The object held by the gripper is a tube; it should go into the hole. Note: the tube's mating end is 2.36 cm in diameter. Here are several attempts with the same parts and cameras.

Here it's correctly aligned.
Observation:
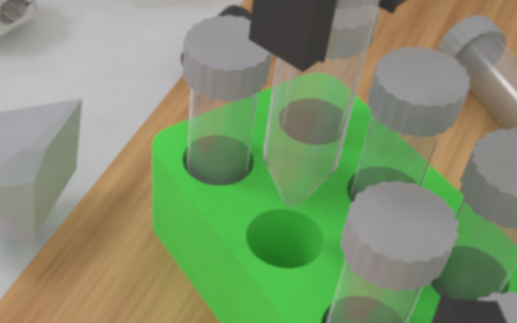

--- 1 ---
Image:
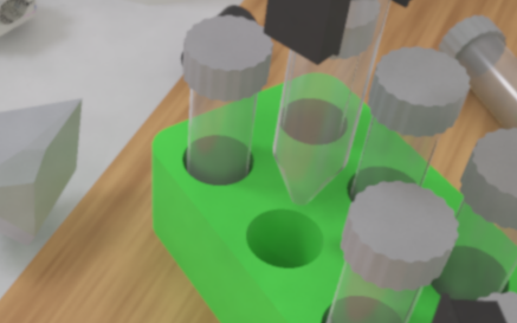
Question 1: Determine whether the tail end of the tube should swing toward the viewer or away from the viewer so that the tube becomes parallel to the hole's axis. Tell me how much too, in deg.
1° toward
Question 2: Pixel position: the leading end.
(300, 199)
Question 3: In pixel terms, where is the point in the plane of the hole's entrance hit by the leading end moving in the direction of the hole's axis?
(292, 235)
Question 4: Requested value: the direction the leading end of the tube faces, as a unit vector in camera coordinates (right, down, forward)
[-0.01, 0.62, 0.78]
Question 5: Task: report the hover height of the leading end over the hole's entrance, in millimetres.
19.2

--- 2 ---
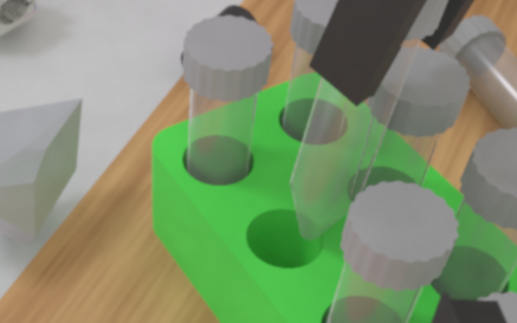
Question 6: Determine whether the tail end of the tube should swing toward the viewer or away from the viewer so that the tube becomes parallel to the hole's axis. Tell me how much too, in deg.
9° toward
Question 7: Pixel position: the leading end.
(308, 234)
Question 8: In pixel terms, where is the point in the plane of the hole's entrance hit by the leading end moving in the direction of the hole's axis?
(308, 236)
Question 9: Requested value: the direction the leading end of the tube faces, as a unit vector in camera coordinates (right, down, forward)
[-0.12, 0.70, 0.71]
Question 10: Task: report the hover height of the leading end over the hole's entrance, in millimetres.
0.7

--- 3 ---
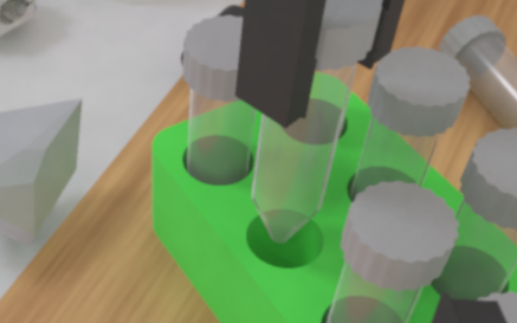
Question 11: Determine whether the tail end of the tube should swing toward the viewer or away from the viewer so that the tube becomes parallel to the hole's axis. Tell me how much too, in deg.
0°
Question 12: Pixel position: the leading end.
(279, 236)
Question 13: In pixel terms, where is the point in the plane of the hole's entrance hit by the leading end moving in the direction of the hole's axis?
(279, 237)
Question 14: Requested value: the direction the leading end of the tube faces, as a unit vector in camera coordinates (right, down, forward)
[0.01, 0.60, 0.80]
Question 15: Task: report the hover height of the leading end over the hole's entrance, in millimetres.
0.5

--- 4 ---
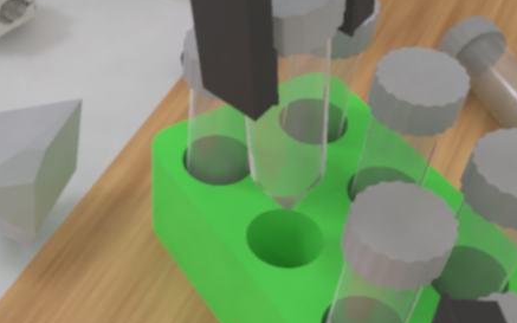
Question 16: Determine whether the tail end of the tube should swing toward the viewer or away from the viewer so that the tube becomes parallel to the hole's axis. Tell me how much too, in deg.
10° away
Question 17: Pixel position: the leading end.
(288, 202)
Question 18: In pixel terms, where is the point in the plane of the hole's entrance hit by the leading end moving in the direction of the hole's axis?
(282, 233)
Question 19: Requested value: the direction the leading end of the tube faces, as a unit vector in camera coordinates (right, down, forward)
[0.16, 0.48, 0.86]
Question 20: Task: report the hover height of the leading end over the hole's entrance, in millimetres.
16.3

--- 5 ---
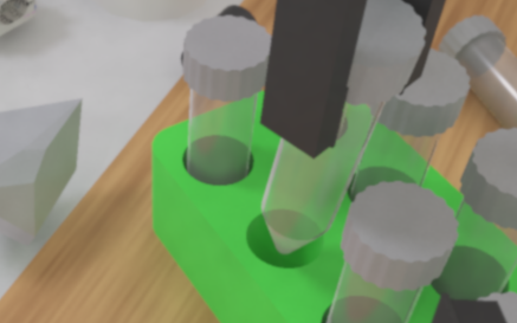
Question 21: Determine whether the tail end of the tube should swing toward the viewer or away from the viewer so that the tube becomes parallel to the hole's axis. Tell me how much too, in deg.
4° away
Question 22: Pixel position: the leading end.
(284, 246)
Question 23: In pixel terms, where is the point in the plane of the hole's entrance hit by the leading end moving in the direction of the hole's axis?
(282, 253)
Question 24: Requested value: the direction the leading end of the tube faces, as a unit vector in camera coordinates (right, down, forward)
[-0.06, 0.53, 0.85]
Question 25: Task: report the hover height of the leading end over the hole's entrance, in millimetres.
3.8
